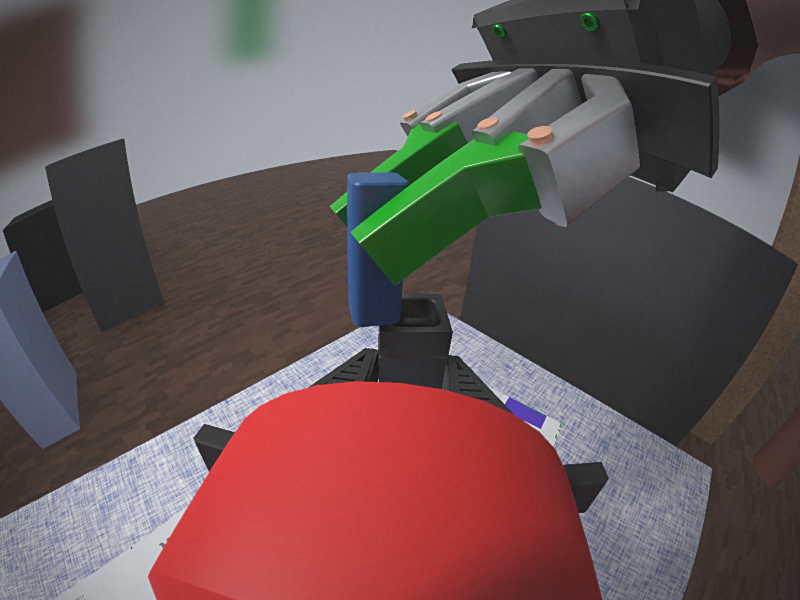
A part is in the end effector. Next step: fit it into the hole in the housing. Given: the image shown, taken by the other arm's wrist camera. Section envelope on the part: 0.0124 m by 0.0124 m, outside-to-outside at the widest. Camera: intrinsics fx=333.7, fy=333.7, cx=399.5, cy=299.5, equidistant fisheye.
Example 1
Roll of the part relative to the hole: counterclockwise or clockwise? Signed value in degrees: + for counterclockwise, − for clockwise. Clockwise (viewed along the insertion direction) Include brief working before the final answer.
Across its leading end, its midline runs from (352, 315) to (394, 311)
Matched to the hole, that would run from (352, 312) to (395, 313)
So it's rolled about 11° counterclockwise
Final answer: 11
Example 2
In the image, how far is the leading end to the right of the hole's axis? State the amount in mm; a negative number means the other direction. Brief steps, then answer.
Leading end at (373, 313), hole at (413, 311)
Gap along the axis ≈ 2.2 mm
Pushed straight in, it lands at (373, 319)
Its miss has a component of 39.4 px left
Scale that way ≈ 3.6 px/mm
Offset = 39.4 / 3.6 = 10.9 mm
Final answer: -10.9
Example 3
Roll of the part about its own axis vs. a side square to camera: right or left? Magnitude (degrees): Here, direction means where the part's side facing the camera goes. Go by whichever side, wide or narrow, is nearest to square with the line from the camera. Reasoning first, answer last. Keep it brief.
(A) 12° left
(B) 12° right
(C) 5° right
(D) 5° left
Across its leading end, its midline runs from (352, 315) to (394, 311)
Square to the camera, that would run from (352, 312) to (395, 313)
So it's rolled about 12° right
Final answer: B
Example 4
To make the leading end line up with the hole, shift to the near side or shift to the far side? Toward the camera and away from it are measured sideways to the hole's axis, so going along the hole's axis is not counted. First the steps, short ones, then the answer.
Leading end at (373, 313), hole at (413, 311)
Gap along the axis ≈ 2.2 mm
Pushed straight in, it lands at (373, 319)
Its miss has a component of 10.9 px to the near side
Scale that way ≈ 2.06 px/mm
Offset = 10.9 / 2.06 = 5.3 mm
Final answer: Far side
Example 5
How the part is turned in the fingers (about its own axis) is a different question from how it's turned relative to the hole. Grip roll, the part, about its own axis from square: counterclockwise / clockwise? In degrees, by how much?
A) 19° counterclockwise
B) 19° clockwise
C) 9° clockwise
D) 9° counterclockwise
C
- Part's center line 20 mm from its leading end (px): (375, 243)
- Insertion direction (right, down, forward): [-0.06, 0.84, 0.53]
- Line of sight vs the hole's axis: 56°
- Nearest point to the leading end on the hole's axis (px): (414, 304)
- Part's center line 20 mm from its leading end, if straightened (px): (375, 243)
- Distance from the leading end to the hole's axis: 12.1 mm
